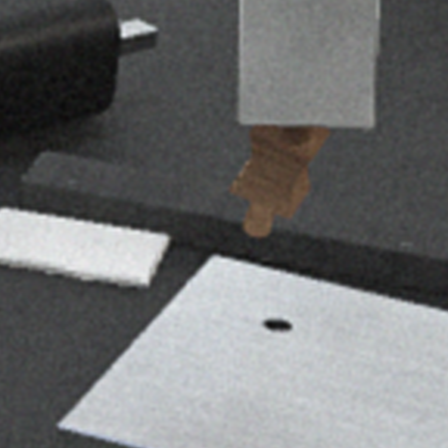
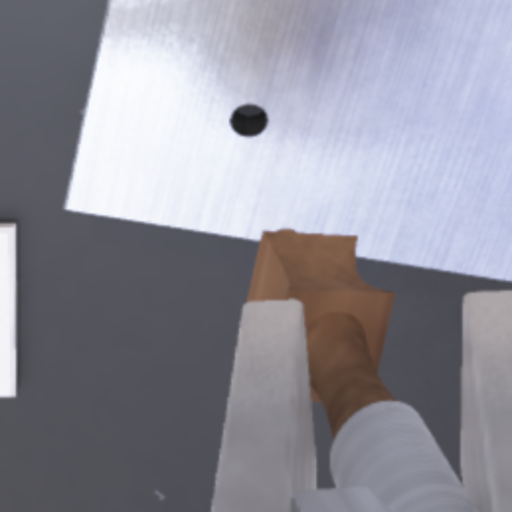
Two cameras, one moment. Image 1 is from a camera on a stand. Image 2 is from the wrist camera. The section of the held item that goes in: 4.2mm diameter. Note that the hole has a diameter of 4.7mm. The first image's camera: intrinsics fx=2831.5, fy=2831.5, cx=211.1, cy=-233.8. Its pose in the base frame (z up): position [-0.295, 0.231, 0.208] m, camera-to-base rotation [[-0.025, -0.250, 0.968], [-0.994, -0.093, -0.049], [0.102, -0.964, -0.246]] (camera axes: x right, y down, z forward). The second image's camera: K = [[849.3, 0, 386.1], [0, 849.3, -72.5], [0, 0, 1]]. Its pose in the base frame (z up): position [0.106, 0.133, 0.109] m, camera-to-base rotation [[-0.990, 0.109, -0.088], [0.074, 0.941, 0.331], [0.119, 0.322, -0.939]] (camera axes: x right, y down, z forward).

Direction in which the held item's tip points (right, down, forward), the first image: [-0.27, 0.85, 0.46]
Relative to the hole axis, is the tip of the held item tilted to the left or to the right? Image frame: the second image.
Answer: Left
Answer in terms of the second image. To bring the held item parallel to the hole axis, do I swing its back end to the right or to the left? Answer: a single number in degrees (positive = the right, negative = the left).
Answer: -12
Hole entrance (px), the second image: (249, 120)
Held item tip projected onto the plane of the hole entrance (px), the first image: (243, 332)
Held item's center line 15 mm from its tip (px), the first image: (282, 153)
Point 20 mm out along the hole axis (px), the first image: (291, 208)
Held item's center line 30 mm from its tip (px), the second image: (369, 429)
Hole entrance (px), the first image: (277, 325)
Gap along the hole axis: 0.0176 m
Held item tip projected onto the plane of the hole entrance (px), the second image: (282, 153)
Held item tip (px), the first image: (255, 228)
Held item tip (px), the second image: (283, 245)
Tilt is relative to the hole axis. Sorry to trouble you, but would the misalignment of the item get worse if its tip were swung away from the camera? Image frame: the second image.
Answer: Yes
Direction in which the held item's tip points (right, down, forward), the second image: [-0.34, -0.12, 0.93]
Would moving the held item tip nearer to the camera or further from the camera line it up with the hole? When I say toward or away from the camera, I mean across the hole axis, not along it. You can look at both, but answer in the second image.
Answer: Nearer
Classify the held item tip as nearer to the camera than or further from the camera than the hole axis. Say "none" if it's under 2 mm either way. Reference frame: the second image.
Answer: Further
